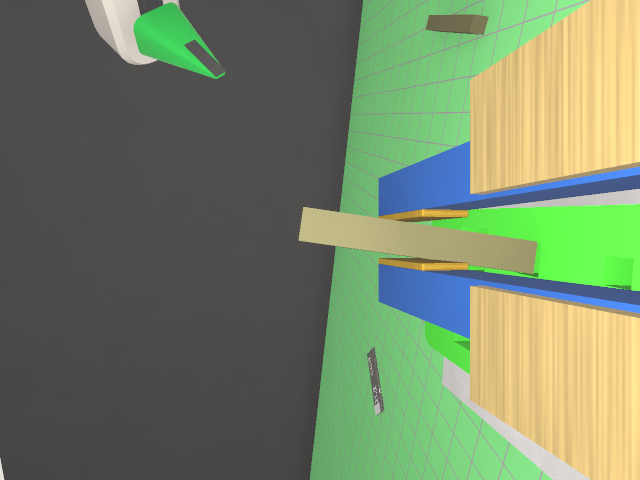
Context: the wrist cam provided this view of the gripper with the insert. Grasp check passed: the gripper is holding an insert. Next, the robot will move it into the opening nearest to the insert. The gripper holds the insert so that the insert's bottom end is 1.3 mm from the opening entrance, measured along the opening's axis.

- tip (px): x=525, y=257
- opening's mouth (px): x=527, y=258
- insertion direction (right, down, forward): [0.98, 0.04, 0.19]
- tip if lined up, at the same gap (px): x=523, y=258
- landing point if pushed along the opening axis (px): x=529, y=257

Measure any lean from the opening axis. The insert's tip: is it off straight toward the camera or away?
Toward, by 6.6°.

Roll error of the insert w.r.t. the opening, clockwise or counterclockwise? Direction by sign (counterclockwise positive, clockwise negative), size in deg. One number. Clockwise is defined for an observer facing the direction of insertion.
3.6

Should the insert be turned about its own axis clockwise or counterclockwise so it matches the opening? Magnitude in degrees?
clockwise, 3.6°

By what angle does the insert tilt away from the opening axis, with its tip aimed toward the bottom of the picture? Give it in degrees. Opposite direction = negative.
6.0
